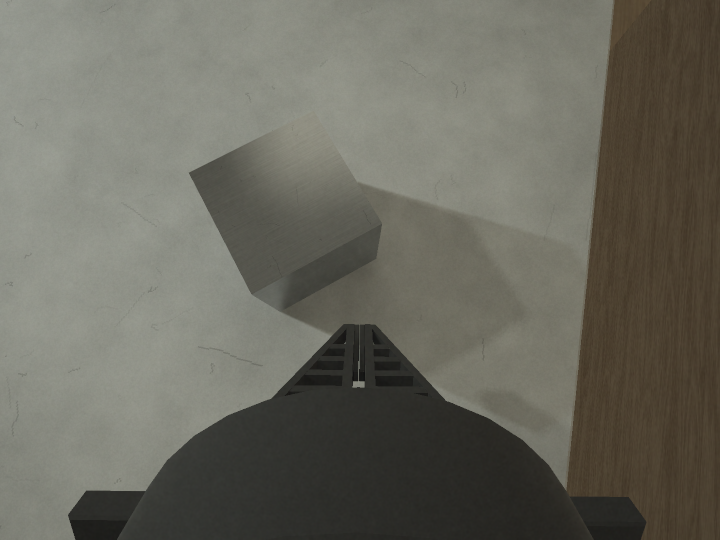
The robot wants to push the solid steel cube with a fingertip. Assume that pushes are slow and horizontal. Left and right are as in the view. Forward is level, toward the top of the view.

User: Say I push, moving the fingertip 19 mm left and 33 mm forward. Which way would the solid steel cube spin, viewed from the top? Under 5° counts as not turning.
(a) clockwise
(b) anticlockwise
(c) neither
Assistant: c

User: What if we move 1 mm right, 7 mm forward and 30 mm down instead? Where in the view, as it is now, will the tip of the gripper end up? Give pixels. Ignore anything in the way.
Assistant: (362, 318)

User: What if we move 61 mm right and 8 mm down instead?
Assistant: (508, 330)

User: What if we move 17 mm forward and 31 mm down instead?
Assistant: (359, 298)

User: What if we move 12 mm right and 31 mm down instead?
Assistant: (385, 333)

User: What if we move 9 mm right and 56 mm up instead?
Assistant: (396, 312)

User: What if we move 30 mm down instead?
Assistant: (359, 333)
